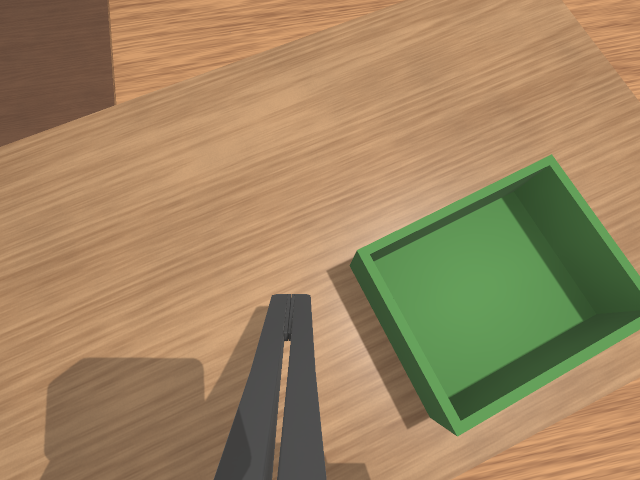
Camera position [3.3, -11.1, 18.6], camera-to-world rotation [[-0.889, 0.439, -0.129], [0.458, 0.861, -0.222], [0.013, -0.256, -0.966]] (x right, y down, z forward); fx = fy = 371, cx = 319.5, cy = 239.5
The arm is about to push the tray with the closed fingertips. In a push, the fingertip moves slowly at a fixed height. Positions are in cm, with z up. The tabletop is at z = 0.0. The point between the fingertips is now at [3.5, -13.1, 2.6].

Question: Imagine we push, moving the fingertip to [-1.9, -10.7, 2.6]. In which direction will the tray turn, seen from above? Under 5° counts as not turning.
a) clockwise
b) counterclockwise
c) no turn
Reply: c

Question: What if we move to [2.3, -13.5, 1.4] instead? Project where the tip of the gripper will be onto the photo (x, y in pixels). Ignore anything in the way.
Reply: [311, 279]

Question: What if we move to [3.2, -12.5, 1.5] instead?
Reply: [302, 308]

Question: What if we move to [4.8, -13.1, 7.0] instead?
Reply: [243, 302]

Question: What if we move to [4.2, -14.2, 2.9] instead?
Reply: [262, 279]

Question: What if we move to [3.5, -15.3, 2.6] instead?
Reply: [269, 252]

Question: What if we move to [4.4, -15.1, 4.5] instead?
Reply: [243, 256]
